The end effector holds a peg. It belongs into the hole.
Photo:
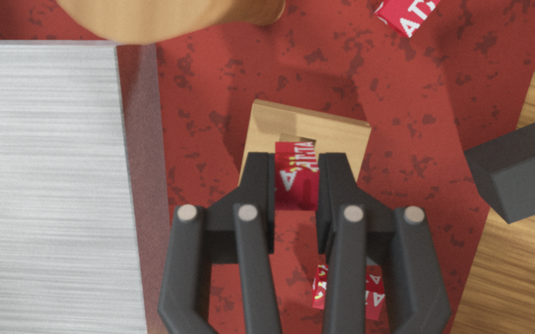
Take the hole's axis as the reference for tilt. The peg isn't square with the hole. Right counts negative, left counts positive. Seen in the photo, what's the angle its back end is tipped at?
-4°
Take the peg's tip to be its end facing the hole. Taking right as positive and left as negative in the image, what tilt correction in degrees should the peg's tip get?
4°
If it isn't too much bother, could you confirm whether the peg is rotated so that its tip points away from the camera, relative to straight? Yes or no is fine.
No
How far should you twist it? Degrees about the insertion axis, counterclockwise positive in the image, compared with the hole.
-10
